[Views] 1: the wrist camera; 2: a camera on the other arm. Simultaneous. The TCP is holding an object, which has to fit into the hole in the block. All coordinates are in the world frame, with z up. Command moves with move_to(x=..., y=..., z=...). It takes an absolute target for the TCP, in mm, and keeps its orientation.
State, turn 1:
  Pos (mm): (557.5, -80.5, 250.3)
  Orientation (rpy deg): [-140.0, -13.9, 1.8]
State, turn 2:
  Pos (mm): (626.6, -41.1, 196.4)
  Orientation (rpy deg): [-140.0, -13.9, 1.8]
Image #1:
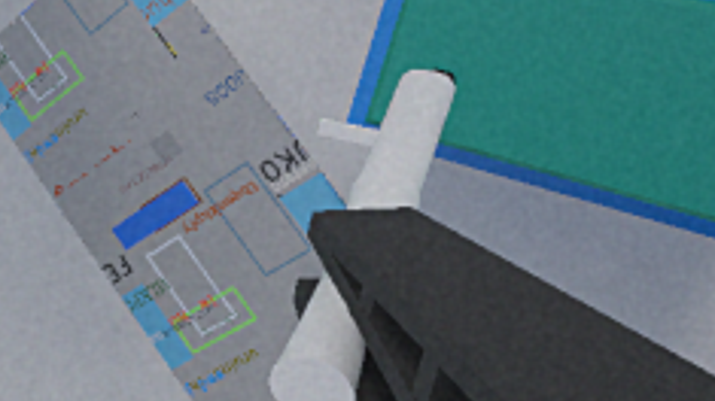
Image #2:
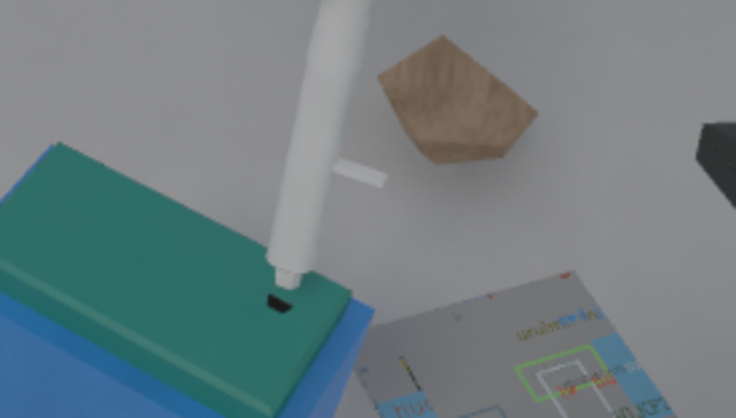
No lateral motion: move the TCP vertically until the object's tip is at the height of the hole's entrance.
move_to(x=626.6, y=-41.1, z=188.7)
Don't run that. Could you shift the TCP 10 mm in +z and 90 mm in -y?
move_to(x=626.6, y=-131.1, z=206.4)
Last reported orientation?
[-140.0, -13.9, 1.8]
